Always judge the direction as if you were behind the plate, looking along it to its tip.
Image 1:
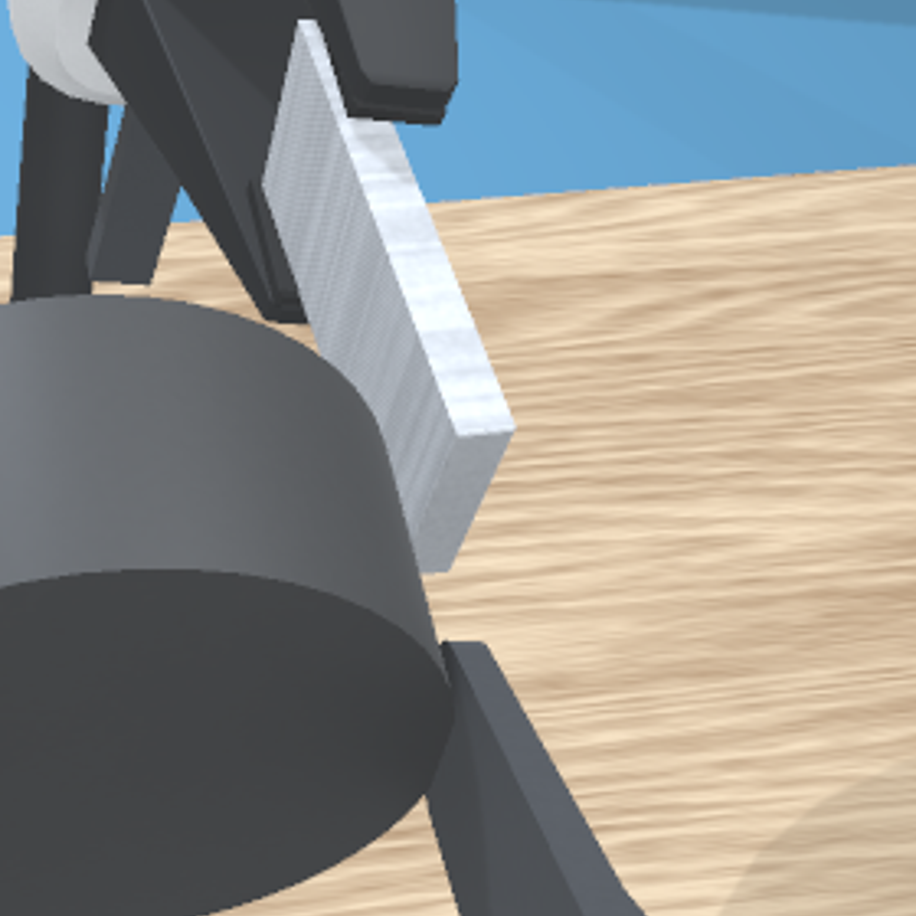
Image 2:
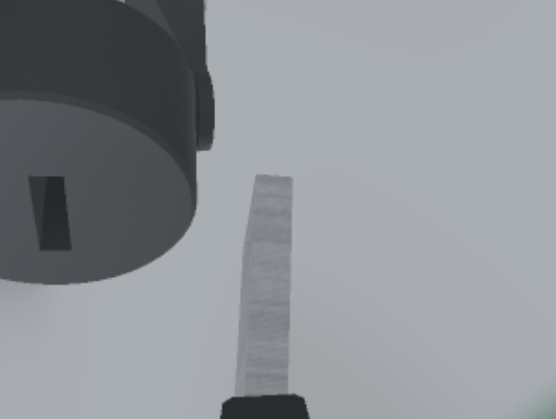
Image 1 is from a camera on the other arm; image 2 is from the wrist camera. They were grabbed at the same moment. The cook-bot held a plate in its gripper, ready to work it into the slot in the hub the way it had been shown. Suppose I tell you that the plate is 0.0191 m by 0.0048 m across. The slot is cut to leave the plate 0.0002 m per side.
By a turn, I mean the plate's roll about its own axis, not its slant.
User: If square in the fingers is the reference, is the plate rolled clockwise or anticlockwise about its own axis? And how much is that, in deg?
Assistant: 7.4° clockwise
